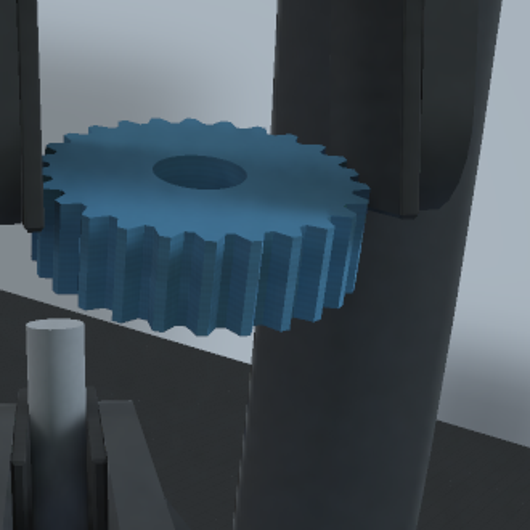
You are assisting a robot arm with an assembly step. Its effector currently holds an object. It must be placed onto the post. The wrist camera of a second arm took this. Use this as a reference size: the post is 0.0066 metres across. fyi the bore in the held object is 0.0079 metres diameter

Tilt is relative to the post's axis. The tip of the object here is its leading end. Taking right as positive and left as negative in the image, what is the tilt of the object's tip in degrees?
-4°
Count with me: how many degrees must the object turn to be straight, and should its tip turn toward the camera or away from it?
18 degrees, toward the camera.
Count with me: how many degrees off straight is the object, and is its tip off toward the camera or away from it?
18 degrees, away from the camera.
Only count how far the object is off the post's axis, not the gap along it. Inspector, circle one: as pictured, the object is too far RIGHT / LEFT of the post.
Right
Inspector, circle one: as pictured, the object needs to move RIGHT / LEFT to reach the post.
Left
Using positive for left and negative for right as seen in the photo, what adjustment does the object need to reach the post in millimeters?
+13.5 mm
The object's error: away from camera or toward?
Toward the camera.
